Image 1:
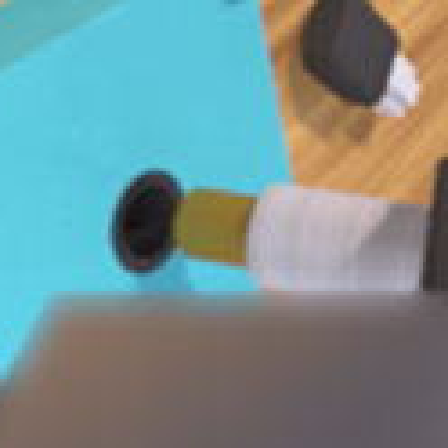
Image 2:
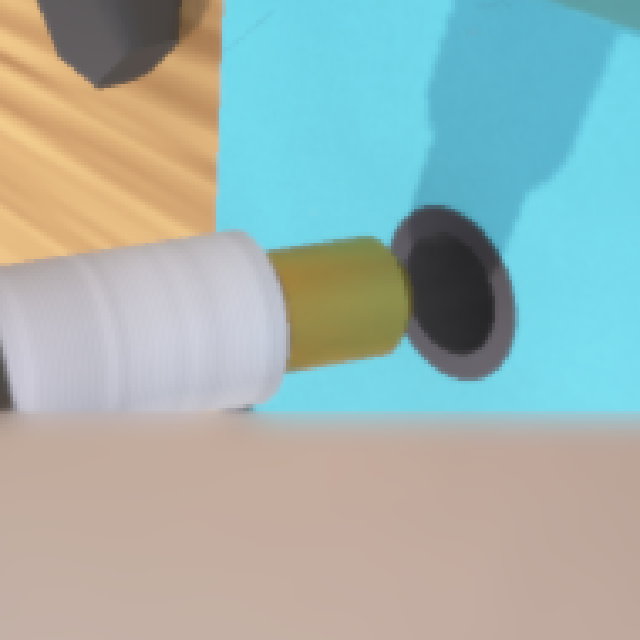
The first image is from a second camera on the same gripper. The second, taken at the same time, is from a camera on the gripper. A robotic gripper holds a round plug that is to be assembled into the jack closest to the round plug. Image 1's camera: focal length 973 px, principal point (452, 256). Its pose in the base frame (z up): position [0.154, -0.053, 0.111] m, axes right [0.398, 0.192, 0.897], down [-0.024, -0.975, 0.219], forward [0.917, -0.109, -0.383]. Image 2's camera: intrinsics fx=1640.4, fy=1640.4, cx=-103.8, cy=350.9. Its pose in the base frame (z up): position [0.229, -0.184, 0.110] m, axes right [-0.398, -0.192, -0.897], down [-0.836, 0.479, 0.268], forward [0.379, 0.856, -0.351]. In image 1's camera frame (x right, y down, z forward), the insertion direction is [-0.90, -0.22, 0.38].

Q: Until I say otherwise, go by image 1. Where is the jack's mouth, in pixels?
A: (149, 222)
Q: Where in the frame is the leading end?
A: (184, 221)
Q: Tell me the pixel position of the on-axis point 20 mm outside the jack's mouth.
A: (260, 251)
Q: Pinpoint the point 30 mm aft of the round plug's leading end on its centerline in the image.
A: (374, 252)
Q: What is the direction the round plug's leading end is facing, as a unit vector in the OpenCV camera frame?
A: [-0.96, -0.16, 0.23]
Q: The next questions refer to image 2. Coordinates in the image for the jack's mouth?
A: (449, 293)
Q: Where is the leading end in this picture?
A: (389, 293)
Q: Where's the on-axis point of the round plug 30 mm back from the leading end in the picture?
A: (71, 345)
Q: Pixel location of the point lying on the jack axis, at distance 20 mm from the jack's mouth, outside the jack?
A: (262, 354)
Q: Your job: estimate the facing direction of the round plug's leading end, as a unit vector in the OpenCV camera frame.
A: [0.96, -0.16, 0.23]
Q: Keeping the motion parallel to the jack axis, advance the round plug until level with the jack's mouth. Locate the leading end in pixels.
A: (429, 280)
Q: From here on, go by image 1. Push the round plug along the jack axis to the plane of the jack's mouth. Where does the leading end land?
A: (161, 214)
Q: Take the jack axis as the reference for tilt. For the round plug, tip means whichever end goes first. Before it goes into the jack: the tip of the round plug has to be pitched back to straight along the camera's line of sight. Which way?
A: Away from the lens
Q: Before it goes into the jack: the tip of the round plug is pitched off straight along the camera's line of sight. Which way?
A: Toward the lens
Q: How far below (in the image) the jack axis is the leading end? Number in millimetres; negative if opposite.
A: -1.5
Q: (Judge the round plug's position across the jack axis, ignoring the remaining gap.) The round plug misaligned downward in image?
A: No
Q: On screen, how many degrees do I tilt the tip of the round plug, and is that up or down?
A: 5°, up
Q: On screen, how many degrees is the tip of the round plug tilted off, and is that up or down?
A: 5°, down
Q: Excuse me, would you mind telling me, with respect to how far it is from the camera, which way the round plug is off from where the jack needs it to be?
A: Too far from the camera
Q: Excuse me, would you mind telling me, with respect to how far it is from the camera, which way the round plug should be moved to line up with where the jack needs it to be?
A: Nearer the camera
